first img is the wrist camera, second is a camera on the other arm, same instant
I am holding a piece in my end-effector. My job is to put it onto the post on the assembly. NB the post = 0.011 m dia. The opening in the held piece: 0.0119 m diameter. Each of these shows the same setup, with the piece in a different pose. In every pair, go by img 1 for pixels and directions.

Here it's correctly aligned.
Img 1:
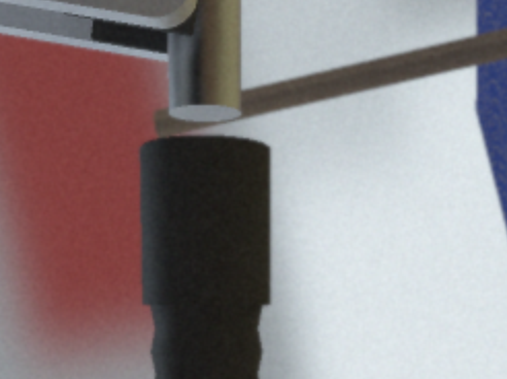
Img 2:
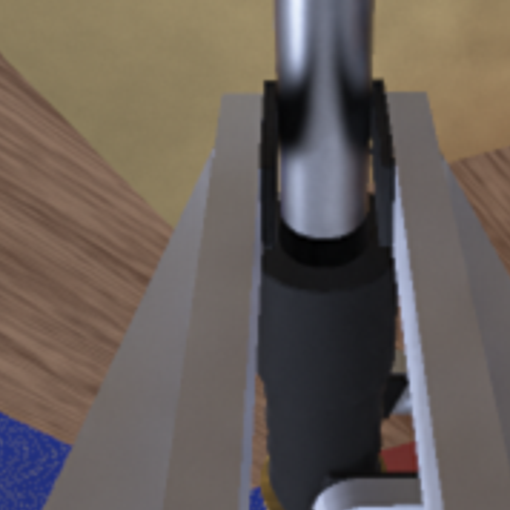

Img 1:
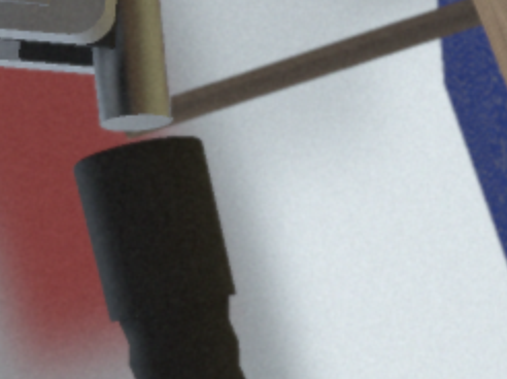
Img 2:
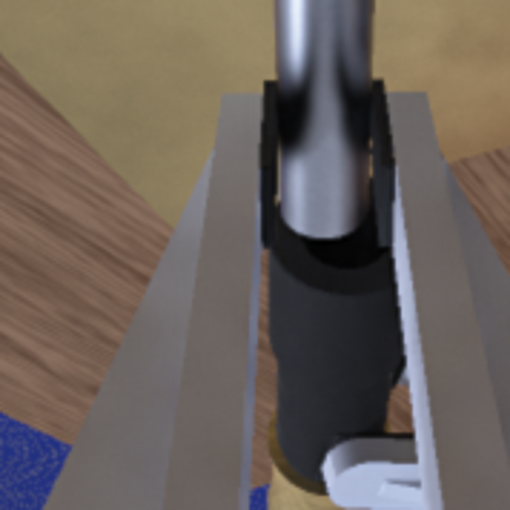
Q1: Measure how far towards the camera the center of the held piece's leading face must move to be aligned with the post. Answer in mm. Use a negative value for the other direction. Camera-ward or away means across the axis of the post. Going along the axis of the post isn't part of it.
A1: -2.9

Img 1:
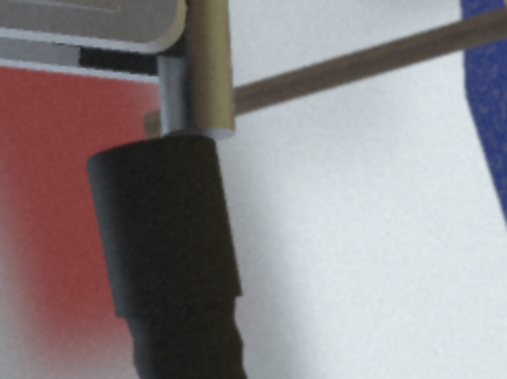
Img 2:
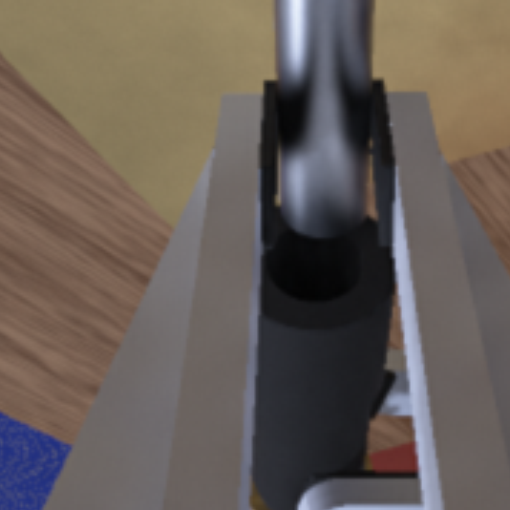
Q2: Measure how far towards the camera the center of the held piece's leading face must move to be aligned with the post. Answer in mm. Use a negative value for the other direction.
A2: 3.0

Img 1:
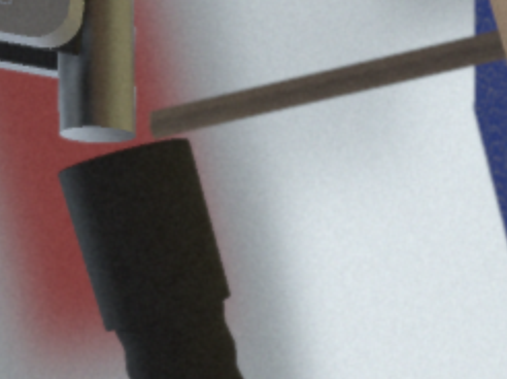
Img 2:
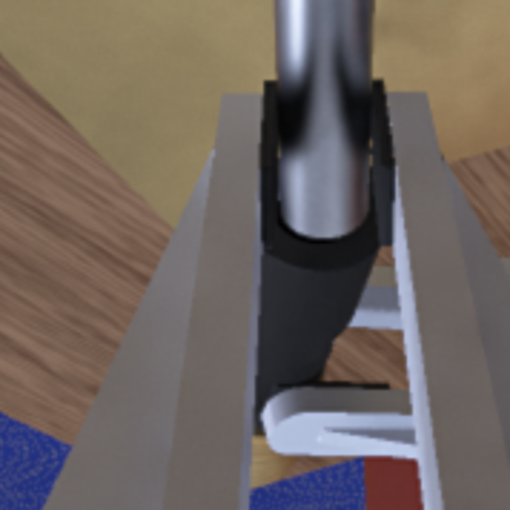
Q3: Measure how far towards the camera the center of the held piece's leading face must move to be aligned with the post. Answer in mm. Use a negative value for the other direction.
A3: 0.1

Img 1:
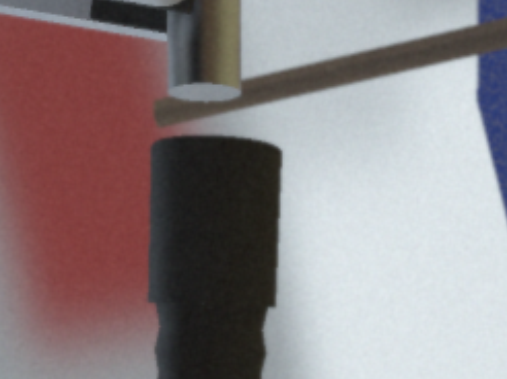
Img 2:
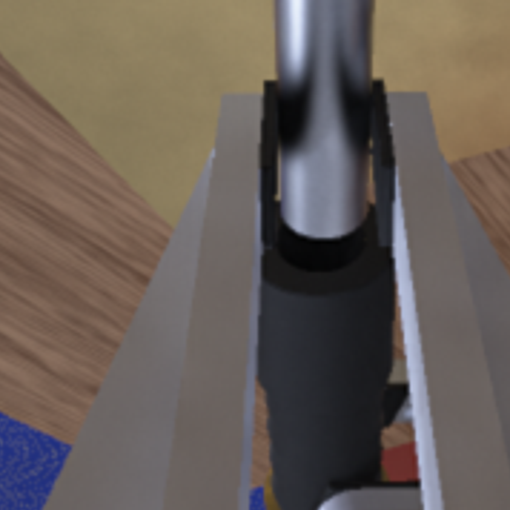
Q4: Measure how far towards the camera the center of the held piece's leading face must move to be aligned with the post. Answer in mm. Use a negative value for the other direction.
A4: 0.1

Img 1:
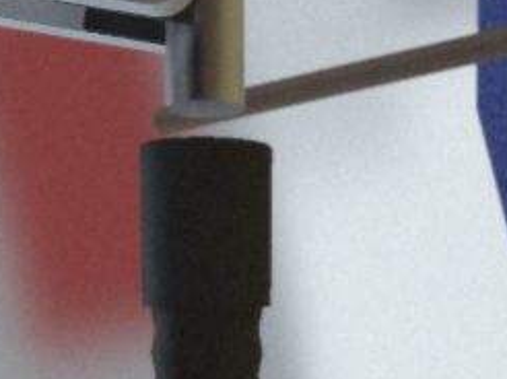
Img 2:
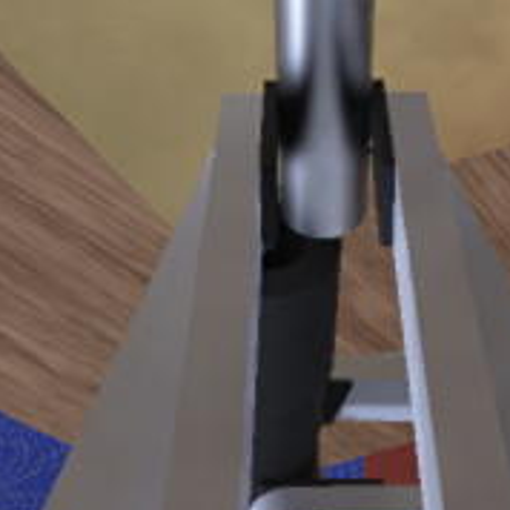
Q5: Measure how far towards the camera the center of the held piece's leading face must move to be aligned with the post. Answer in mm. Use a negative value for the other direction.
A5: 7.9
